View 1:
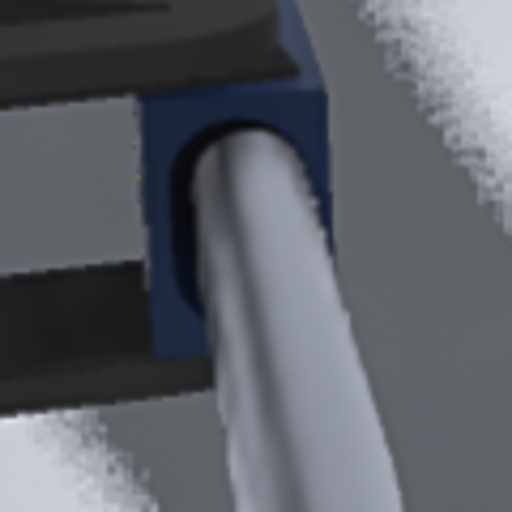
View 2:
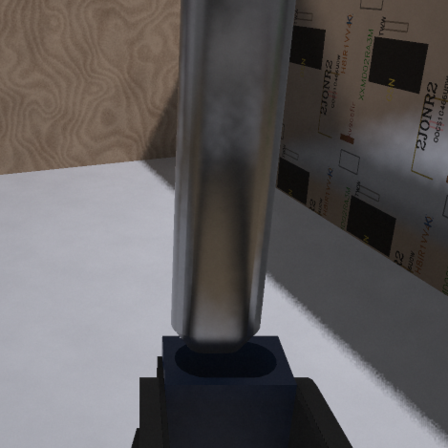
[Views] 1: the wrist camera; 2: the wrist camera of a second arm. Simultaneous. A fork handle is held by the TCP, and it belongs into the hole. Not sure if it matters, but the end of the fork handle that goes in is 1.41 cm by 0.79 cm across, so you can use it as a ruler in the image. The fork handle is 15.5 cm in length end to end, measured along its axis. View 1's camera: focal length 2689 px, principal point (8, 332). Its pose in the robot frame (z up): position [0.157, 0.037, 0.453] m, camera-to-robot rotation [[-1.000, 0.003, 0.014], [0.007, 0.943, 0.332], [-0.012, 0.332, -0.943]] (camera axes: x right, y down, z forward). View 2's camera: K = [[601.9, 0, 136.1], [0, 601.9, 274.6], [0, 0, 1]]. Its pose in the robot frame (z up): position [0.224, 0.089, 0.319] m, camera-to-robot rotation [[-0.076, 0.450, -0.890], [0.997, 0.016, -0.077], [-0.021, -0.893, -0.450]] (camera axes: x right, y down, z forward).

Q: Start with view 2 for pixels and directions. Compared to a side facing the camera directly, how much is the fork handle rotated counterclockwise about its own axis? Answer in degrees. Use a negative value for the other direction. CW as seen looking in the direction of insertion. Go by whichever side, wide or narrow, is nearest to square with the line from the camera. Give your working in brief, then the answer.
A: Across its leading end, its midline runs from (187, 344) to (239, 345)
Square to the camera, that would run from (187, 342) to (239, 347)
So it's rolled about 8° counterclockwise
So: 8

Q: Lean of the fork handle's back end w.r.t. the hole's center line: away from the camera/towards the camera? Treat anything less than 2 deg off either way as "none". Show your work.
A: If it were straight, the fork handle would be seen about 57° from end-on
It's seen about 57° from end-on
Its back end leans 57 - 57 = 0°
So: none

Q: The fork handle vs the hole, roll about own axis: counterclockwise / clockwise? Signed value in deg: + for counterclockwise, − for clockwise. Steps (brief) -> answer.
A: Across its leading end, its midline runs from (187, 344) to (239, 345)
Matched to the hole, that would run from (187, 344) to (239, 344)
So it's rolled about 0°
So: 0

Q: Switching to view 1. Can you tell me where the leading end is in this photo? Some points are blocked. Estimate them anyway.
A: (247, 209)

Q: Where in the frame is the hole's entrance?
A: (239, 225)

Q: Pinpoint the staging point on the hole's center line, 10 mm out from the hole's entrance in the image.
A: (248, 270)

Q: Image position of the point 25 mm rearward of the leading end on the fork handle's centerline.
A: (274, 330)

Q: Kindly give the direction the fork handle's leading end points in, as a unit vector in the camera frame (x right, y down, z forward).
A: [0.01, -0.35, 0.94]

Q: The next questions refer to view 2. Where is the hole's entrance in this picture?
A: (225, 358)

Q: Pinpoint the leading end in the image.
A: (213, 344)

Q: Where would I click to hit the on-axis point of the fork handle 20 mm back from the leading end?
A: (221, 230)

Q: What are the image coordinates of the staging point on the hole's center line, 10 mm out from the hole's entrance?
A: (229, 305)

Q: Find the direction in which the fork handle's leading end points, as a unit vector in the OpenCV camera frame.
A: [0.00, 0.89, 0.45]

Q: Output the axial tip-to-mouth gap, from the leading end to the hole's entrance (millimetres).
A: 2.3

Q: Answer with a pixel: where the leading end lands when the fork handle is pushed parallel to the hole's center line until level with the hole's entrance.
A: (212, 356)

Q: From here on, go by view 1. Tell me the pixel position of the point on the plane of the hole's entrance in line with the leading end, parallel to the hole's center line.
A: (245, 199)

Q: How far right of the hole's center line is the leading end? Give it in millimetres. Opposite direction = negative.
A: 0.8

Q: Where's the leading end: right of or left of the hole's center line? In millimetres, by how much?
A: 0.8 mm right

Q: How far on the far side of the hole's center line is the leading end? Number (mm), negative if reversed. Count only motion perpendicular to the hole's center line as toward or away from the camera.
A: -1.8

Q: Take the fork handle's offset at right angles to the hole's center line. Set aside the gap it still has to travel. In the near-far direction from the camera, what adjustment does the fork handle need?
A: Move it farther from the camera.
